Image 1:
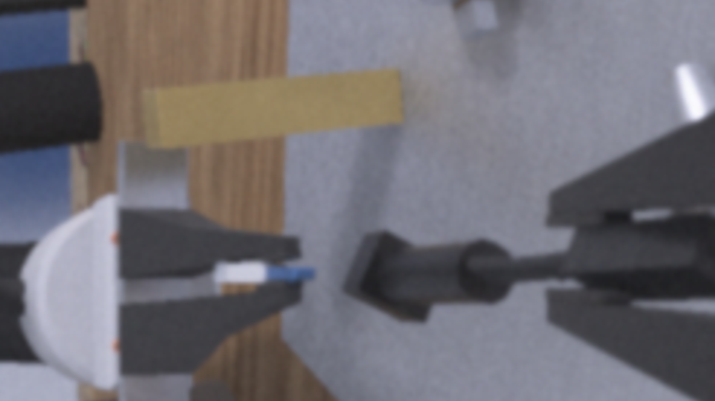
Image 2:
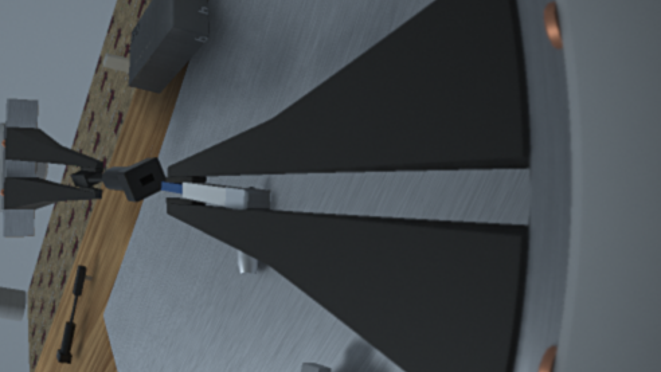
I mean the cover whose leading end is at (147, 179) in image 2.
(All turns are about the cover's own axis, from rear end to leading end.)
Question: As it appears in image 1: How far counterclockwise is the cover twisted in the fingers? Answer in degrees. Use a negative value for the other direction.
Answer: -25
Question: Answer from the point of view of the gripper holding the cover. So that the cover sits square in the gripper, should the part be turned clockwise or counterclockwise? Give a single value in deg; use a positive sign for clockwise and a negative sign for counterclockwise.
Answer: -25
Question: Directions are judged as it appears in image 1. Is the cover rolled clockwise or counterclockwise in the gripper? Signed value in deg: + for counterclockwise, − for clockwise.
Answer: -25
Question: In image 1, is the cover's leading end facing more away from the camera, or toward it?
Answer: away
